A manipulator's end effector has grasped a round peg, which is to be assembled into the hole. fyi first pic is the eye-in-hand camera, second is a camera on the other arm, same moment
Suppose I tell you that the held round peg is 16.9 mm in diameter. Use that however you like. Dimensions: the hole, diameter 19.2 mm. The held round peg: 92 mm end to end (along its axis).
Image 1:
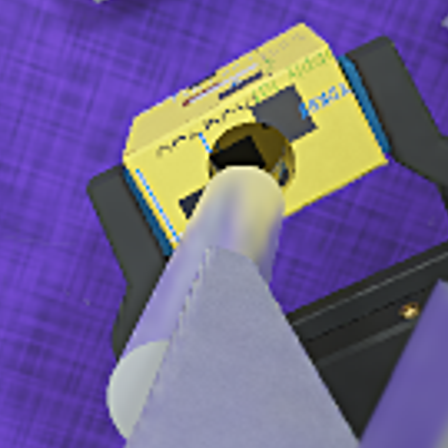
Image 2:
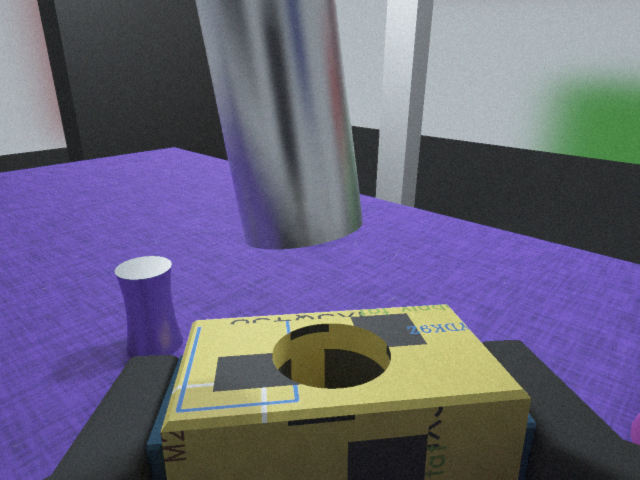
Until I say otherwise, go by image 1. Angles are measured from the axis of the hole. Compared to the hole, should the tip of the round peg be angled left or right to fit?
Left.
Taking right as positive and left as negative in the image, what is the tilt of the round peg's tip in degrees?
8°
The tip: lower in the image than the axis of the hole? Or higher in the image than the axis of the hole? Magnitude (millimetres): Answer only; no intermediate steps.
3.9 mm lower
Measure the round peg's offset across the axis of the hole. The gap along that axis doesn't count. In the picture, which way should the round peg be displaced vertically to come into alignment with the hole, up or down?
Up
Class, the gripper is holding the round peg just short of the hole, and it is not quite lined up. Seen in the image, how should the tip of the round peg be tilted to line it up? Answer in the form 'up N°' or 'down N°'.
down 2°
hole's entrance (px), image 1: [251, 165]
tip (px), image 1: [243, 206]
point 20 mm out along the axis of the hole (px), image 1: [256, 185]
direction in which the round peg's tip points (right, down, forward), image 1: [0.16, -0.35, 0.92]
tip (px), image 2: [303, 229]
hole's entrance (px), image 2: [331, 351]
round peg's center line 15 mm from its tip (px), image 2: [286, 121]
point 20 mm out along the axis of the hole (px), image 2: [331, 234]
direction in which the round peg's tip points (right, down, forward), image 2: [0.15, 0.95, 0.29]
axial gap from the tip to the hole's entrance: 21.5 mm
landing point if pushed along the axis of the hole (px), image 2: [306, 361]
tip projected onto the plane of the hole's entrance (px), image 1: [238, 183]
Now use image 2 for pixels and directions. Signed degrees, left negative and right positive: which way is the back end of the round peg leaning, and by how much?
-8°
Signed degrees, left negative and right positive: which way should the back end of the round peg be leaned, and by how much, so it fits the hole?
+8°
